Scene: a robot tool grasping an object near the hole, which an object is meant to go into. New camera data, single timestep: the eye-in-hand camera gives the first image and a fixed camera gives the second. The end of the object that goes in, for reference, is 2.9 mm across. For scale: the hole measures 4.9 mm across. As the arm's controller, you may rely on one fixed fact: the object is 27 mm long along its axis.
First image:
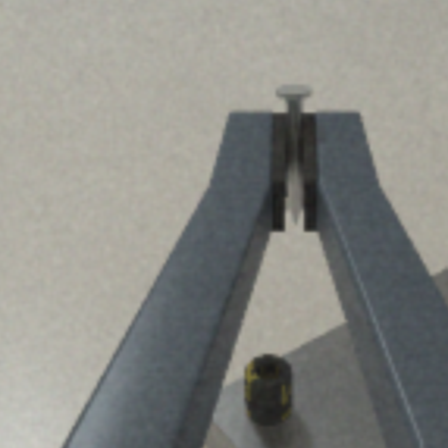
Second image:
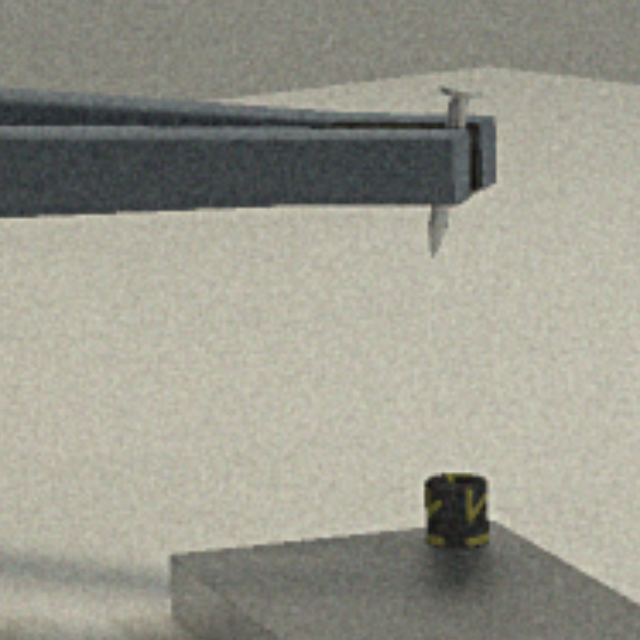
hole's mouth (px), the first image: (268, 370)
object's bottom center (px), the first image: (295, 225)
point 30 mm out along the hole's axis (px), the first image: (266, 246)
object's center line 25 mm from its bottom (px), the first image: (293, 97)
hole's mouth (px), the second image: (455, 479)
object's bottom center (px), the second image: (432, 257)
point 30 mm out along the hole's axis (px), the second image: (450, 288)
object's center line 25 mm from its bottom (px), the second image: (459, 98)
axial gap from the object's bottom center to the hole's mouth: 0.0358 m
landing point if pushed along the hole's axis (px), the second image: (439, 487)
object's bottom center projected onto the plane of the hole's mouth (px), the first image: (295, 374)

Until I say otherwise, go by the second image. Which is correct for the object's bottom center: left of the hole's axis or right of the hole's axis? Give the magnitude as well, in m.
left, 0.0026 m

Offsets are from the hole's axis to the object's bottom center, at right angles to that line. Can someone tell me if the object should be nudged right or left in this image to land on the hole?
It should be nudged right.

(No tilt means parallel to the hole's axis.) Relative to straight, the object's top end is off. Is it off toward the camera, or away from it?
toward

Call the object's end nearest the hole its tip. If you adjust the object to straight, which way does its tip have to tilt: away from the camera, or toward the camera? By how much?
Toward the camera, 2 degrees

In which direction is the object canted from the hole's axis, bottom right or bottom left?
left

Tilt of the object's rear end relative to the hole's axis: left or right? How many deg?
right, 11°

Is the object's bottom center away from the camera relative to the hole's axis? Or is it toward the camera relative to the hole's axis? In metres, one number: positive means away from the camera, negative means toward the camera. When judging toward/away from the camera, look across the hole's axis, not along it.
-0.0050

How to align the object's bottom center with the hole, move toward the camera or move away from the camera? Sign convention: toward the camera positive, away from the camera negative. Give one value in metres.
-0.0050
